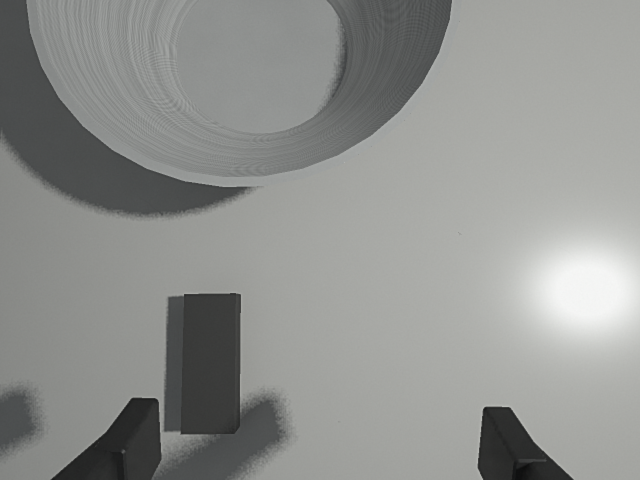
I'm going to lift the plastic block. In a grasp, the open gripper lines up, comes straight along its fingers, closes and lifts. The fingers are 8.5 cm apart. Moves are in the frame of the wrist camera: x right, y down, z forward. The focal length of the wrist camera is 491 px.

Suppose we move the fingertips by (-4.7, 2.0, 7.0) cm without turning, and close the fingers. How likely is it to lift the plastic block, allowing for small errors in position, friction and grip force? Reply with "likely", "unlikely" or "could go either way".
could go either way

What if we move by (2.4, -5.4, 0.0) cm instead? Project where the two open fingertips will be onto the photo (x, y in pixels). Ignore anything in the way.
(248, 225) and (568, 232)

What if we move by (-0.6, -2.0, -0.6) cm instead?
(130, 359) and (464, 367)
